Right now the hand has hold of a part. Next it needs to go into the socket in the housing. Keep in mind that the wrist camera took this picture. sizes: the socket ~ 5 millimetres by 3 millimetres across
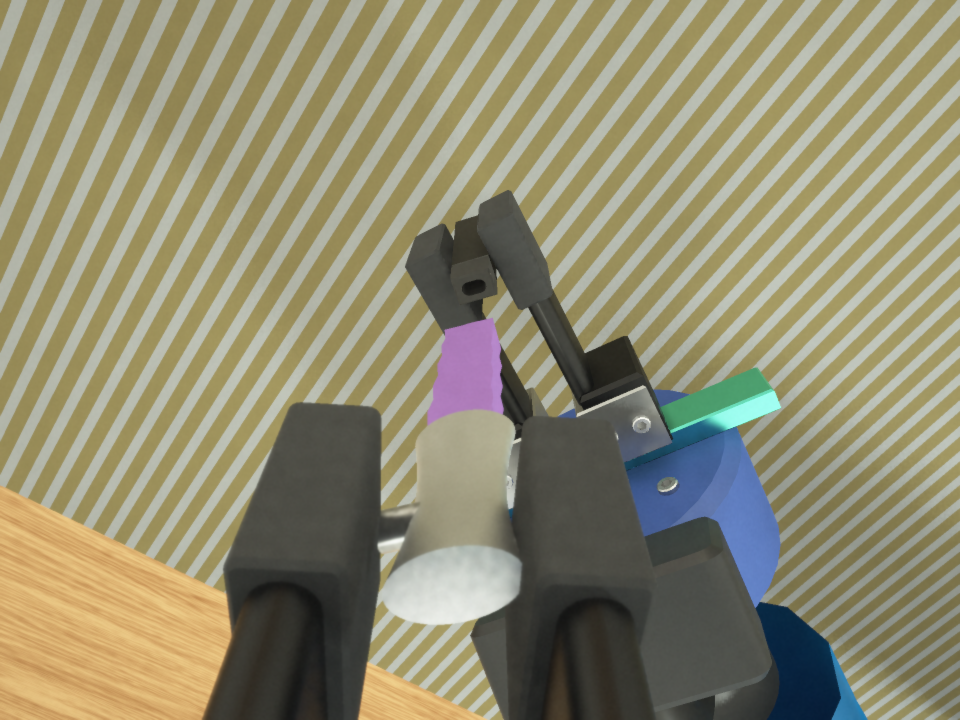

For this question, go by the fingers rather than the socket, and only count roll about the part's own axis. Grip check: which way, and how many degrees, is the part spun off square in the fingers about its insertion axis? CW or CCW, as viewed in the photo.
CCW 19°

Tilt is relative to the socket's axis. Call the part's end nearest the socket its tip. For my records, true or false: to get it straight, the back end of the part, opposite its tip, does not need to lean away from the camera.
False

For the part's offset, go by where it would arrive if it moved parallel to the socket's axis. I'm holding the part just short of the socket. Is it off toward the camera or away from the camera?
It's off toward the camera.

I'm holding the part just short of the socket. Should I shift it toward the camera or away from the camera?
I should shift it away from the camera.

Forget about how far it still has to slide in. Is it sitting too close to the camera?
Yes
